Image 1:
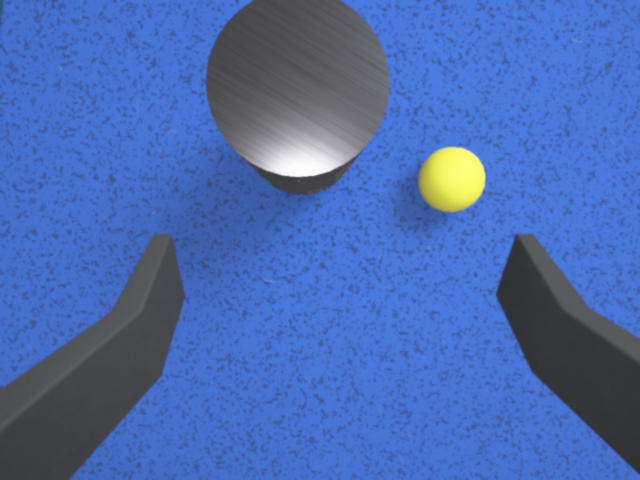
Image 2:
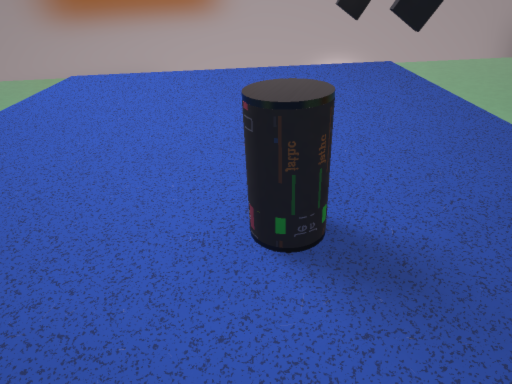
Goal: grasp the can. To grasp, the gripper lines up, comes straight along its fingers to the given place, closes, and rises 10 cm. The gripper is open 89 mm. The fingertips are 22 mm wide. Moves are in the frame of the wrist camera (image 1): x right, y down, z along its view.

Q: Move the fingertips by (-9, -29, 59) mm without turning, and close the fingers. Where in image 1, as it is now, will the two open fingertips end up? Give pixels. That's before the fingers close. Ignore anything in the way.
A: (201, 185) and (423, 185)

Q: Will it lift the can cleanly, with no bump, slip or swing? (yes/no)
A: no

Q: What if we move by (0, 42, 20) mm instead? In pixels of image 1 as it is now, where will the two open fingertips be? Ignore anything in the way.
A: (198, 399) and (480, 396)

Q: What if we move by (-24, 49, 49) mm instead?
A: (154, 390) and (389, 387)

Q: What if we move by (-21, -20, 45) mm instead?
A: (158, 206) and (400, 206)

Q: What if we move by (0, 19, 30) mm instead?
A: (206, 319) and (469, 318)

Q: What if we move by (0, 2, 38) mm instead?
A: (211, 266) and (462, 265)

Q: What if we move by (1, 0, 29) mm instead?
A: (209, 262) and (473, 261)

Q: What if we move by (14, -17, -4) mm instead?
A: (229, 203) and (564, 203)
